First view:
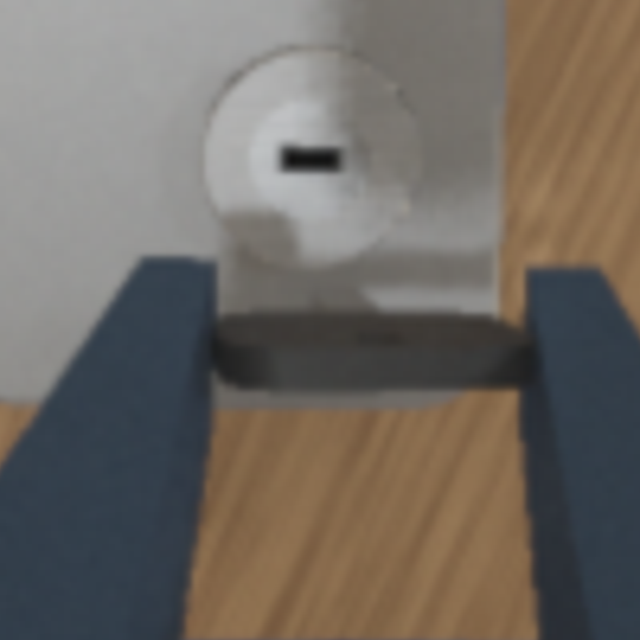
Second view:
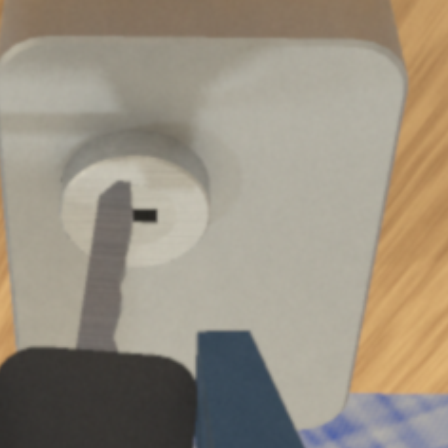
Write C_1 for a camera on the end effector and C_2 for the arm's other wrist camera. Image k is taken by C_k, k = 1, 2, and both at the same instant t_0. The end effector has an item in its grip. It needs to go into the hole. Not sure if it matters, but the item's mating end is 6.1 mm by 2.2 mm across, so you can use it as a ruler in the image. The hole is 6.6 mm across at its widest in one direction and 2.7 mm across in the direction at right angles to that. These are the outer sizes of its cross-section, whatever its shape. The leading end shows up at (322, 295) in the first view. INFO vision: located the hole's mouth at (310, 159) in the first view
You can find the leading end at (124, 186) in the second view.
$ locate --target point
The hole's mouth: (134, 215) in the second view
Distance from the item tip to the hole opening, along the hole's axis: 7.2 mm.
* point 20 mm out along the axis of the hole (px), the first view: (310, 188)
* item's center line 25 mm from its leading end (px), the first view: (349, 326)
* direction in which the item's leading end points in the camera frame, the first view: [-0.15, 0.12, 0.98]
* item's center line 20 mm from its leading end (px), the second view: (108, 304)
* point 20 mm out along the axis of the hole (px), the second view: (133, 318)
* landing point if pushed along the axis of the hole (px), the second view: (124, 151)
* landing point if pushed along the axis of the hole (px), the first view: (321, 281)
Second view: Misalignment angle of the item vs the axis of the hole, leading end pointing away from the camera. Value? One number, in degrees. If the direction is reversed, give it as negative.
-5
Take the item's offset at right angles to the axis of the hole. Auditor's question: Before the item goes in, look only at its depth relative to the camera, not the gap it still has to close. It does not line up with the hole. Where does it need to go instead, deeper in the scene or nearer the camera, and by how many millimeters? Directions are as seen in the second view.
Deeper in the scene, 12.1 mm
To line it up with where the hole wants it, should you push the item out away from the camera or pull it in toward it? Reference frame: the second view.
Push out
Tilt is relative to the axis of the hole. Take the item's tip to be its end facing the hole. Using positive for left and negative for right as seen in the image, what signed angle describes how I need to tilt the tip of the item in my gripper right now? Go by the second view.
5°
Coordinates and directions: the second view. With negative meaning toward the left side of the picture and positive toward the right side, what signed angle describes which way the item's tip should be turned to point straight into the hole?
-5°
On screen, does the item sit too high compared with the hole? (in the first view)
No
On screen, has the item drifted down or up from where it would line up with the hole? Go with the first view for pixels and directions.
Down
